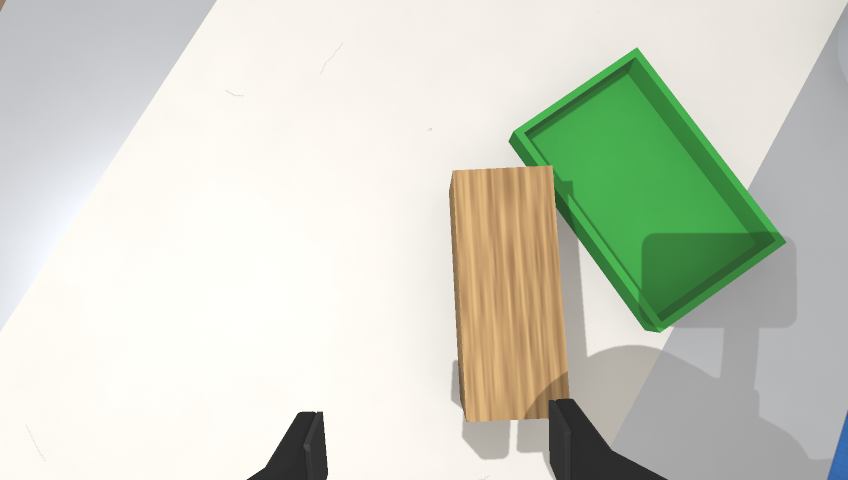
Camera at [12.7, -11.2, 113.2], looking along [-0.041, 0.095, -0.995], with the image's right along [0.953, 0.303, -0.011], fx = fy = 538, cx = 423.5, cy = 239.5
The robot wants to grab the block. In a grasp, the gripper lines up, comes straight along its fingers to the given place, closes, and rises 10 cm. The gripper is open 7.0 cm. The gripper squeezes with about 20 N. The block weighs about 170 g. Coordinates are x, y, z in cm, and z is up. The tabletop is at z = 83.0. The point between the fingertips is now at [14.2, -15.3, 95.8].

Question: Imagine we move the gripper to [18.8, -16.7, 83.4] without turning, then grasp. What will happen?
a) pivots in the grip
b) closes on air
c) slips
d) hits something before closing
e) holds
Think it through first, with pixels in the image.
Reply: Open fingertips: [442, 433] and [573, 426]
Their height above the table: 0.4 cm
Way in: clear.
Between the pads: nothing. They close 0.6 cm to the side of it.
Answer: b
